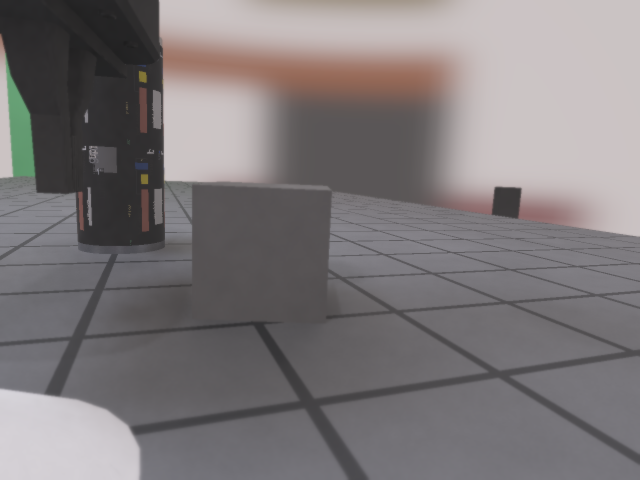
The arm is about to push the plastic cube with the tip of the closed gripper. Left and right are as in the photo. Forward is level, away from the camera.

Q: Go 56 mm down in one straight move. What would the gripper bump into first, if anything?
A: The table
